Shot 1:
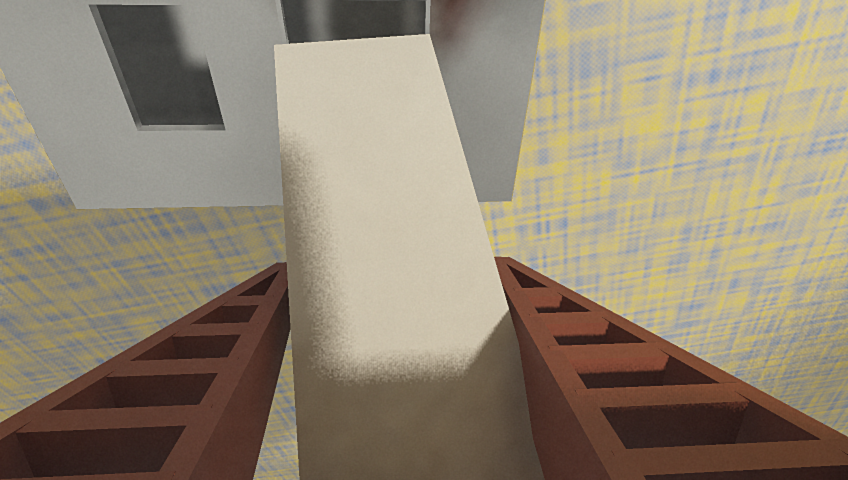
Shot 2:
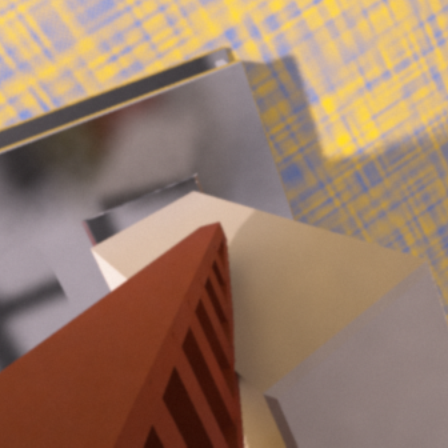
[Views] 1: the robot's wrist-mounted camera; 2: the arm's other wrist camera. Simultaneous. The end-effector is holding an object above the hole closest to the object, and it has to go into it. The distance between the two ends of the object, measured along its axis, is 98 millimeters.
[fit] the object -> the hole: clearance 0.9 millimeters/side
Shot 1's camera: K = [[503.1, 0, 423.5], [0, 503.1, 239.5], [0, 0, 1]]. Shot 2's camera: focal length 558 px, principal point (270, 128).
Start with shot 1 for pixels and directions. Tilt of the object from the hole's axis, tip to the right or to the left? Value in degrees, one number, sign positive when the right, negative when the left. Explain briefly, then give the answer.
Tip at (356, 93)
50 mm back along its center line: (385, 268)
If it were straight, that would be at (345, 216)
The difference has a component of 48.2 px to the right
At about 5.24 px/mm, that's 48.2 / 5.24 = 9.2 mm
Its rear end leans asin(9.2 / 50) = 11° that way, so its tip points to the left
Final answer: -11
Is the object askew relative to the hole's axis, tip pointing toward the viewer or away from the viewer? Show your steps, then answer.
Tip at (356, 93)
50 mm back along its center line: (385, 268)
If it were straight, that would be at (345, 216)
The difference has a component of 58.7 px away from the viewer
At about 3.92 px/mm, that's 58.7 / 3.92 = 15.0 mm
Its rear end leans asin(15.0 / 50) = 17° that way, so its tip points toward the viewer
Final answer: Toward
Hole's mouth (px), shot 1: (358, 72)
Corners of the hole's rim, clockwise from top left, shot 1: (279, 1), (426, 1), (423, 131), (300, 132)
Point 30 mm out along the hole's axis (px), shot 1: (353, 125)
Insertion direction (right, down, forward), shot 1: [-0.06, -0.66, 0.75]
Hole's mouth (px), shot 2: (161, 246)
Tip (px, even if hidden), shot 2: (165, 266)
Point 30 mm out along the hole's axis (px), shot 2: (172, 297)
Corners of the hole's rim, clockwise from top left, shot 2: (85, 222), (194, 178), (230, 268), (129, 312)
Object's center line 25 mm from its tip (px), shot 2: (199, 288)
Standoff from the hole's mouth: 13.4 mm
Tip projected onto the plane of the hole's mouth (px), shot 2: (161, 246)
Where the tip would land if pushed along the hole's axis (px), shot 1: (358, 72)
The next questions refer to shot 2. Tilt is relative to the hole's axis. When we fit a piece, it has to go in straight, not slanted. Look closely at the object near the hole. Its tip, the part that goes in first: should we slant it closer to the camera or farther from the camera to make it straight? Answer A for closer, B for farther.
A
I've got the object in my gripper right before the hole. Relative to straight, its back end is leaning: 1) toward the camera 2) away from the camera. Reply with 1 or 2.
1
